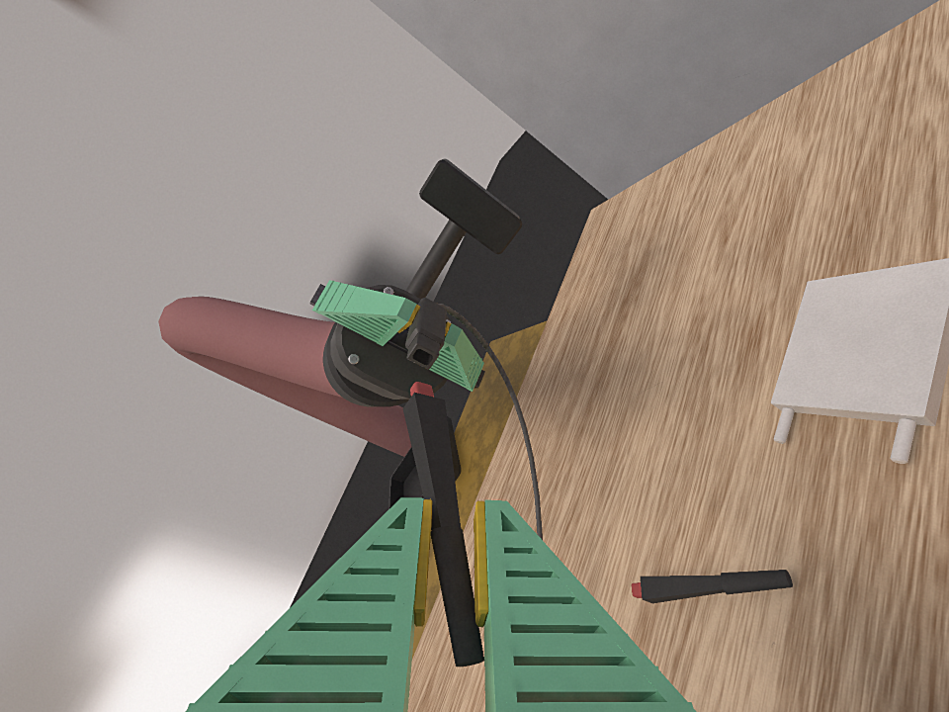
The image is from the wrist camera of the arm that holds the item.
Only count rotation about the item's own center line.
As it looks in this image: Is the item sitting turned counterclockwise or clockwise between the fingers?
Clockwise
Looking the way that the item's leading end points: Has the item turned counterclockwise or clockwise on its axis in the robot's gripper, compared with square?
Clockwise
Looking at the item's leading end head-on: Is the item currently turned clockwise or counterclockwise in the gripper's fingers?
Counterclockwise
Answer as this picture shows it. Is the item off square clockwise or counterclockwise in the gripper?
Clockwise
